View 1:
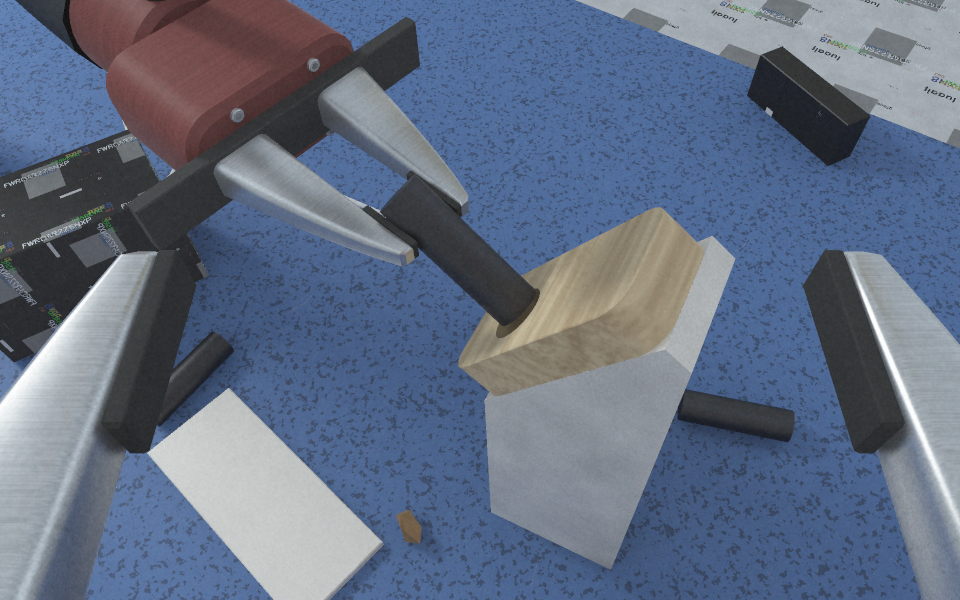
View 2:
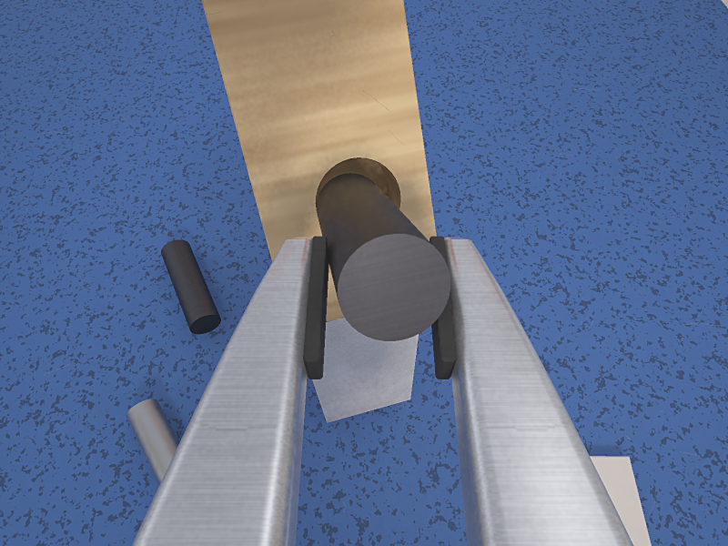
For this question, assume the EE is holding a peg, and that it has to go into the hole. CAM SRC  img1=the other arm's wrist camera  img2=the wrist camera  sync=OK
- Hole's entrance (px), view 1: [517, 313]
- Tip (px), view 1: [518, 307]
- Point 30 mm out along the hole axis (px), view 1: [451, 256]
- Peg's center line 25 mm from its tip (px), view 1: [466, 257]
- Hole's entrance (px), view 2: [358, 201]
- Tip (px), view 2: [350, 207]
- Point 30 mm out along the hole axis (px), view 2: [386, 232]
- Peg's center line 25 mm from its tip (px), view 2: [364, 233]
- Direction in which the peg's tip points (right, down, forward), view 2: [-0.15, -0.33, 0.93]
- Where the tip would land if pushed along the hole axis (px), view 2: [350, 206]
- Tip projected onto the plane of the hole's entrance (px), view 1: [519, 308]
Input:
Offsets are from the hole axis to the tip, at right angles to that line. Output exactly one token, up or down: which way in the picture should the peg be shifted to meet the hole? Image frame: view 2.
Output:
up
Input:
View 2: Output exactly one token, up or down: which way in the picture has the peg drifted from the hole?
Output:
down
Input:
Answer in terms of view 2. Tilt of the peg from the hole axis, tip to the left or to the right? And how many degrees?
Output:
3° right
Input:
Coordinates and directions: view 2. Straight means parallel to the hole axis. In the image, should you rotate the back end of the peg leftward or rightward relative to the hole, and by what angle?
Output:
Rightward, 3°
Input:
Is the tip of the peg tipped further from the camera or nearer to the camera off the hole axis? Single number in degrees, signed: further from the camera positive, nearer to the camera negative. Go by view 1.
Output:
-1
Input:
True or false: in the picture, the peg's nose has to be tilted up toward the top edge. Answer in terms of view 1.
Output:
True
